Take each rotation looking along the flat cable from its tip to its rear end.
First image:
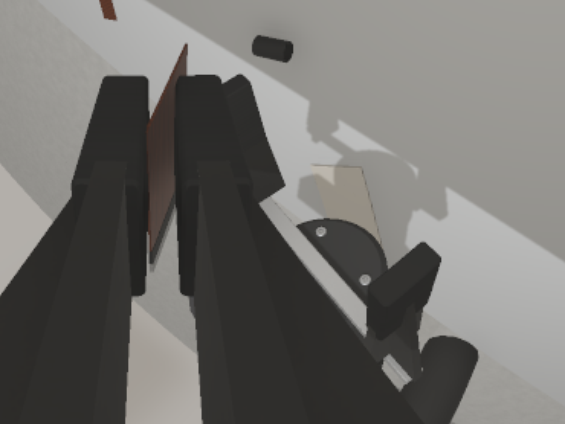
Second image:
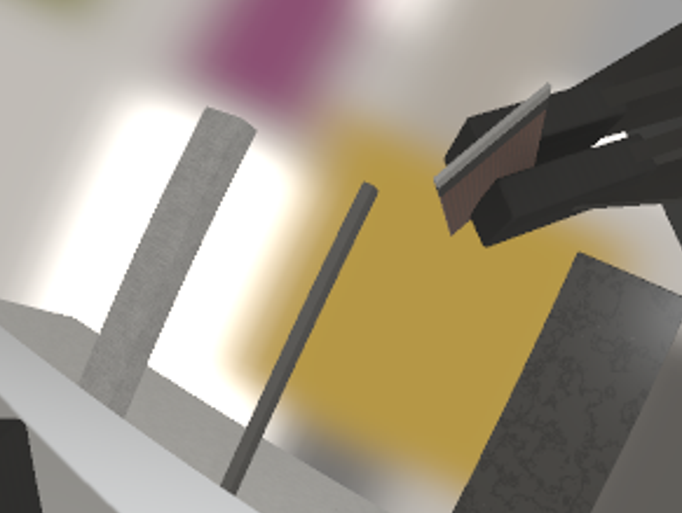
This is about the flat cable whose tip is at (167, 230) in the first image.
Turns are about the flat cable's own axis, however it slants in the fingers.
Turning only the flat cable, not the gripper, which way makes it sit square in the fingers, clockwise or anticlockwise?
Clockwise

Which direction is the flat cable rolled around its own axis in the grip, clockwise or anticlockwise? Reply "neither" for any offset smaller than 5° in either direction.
Anticlockwise
